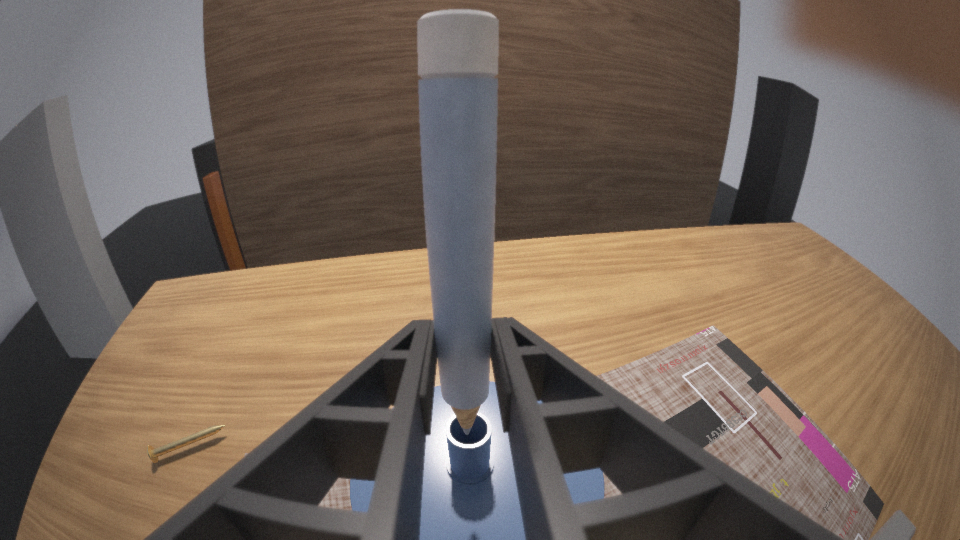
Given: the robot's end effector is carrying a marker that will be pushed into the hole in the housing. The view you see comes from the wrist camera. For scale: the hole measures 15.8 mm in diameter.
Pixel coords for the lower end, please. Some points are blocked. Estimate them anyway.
[466, 433]
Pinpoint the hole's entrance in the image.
[468, 428]
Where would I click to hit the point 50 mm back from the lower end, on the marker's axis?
[463, 337]
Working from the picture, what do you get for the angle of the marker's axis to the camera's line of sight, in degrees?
31°
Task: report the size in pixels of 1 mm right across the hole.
2.4
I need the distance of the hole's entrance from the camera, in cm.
14.7 cm
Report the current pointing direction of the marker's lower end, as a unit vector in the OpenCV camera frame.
[-0.01, 0.85, 0.52]
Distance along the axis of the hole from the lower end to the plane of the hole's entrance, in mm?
10 mm
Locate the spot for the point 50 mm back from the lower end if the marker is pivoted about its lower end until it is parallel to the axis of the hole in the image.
[463, 337]
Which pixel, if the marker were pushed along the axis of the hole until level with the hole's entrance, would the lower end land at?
[467, 446]
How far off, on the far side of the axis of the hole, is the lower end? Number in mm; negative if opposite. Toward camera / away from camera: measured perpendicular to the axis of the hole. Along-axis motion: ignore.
-9
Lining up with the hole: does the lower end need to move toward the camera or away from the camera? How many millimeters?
away, 9 mm
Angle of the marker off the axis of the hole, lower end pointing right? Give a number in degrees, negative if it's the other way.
0
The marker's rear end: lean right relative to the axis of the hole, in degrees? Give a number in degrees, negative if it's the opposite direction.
0
